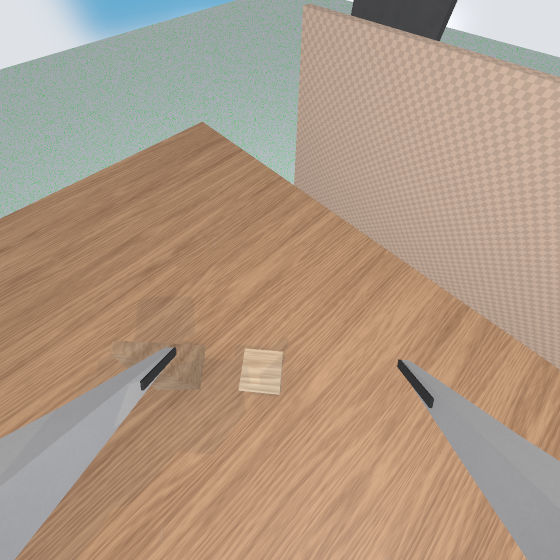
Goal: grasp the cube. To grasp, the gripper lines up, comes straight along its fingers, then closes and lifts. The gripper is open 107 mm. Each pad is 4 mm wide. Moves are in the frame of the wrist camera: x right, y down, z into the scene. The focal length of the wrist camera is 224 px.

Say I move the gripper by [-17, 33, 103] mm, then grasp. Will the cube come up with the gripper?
Yes
